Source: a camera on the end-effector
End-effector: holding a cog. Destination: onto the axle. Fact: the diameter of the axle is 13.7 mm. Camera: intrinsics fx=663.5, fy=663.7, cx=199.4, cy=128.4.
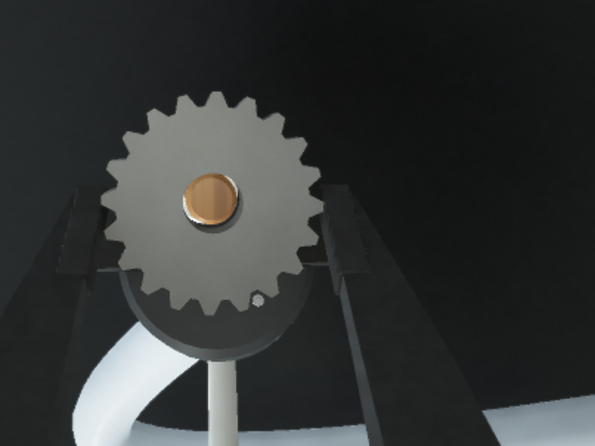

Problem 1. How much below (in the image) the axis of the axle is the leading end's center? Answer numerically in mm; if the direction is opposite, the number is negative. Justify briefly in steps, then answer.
Leading end at (211, 199), axle at (211, 199)
Gap along the axis ≈ 11.3 mm
Pushed straight on, it lands at (208, 194)
Its miss has a component of 4.5 px toward the top of the picture
Scale that way ≈ 3.78 px/mm
Offset = 4.5 / 3.78 = 1.2 mm
Answer: -1.2
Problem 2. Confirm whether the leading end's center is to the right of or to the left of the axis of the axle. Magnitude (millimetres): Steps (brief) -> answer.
Leading end at (211, 199), axle at (211, 199)
Gap along the axis ≈ 11.3 mm
Pushed straight on, it lands at (208, 194)
Its miss has a component of 2.8 px left
Scale that way ≈ 3.77 px/mm
Offset = 2.8 / 3.77 = 0.7 mm
Answer: 0.7 mm left
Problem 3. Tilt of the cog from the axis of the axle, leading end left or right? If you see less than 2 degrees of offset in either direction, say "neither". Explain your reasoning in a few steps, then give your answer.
Leading end at (211, 199)
10 mm back along its center line: (213, 204)
If it were straight, that would be at (213, 204)
The difference has a component of 0.0 px right
At about 4.29 px/mm, that's 0.0 / 4.29 = 0.0 mm
Its back end leans asin(0.0 / 10) = 0° that way
Answer: neither
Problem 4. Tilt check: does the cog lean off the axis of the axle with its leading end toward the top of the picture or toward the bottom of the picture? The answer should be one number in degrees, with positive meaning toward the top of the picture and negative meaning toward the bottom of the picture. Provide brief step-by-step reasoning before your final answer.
Leading end at (211, 199)
10 mm back along its center line: (213, 204)
If it were straight, that would be at (213, 204)
The difference has a component of 0.2 px toward the top of the picture
At about 4.3 px/mm, that's 0.2 / 4.3 = 0.0 mm
Its back end leans asin(0.0 / 10) = 0° that way
Answer: 0
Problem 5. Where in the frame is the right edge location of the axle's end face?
(232, 199)
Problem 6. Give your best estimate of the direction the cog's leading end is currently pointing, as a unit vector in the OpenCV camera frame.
[-0.04, 0.00, 1.00]
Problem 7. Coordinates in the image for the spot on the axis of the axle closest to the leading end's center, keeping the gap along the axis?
(214, 204)
